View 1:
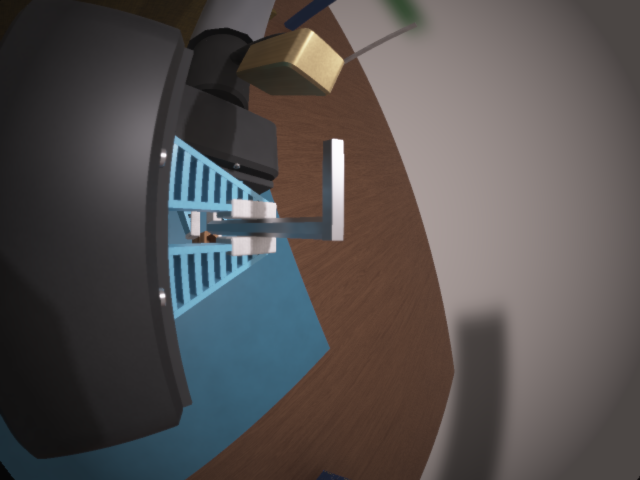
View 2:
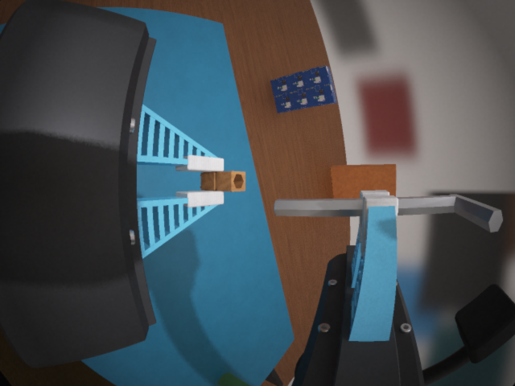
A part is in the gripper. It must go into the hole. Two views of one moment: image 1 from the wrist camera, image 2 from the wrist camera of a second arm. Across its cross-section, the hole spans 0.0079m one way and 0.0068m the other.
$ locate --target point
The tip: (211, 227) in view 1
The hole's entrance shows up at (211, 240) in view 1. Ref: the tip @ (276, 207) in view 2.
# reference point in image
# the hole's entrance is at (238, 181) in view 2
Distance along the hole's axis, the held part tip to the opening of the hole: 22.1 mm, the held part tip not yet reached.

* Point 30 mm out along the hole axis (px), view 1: (236, 232)
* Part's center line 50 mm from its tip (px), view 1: (274, 227)
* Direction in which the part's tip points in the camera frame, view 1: [-0.81, -0.01, 0.59]
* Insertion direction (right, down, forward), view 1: [-0.78, 0.16, 0.60]
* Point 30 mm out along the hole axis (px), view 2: (297, 181)
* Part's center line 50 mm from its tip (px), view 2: (400, 206)
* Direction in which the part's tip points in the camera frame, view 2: [-0.92, 0.03, 0.39]
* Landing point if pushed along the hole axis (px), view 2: (234, 203)
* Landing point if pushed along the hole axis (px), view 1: (196, 233)

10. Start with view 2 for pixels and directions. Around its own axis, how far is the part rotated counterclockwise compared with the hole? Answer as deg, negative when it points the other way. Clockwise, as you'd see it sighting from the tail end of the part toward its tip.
6

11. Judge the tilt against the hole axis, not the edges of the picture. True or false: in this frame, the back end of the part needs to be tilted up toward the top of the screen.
False

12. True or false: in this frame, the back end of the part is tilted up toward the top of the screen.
True

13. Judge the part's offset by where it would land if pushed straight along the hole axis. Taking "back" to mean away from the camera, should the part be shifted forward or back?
back

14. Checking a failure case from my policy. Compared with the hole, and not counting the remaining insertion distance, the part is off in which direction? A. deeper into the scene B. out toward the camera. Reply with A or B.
B

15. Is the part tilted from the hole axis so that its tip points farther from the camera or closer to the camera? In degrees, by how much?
Closer, 10 degrees

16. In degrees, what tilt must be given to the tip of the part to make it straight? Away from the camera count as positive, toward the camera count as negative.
+10°
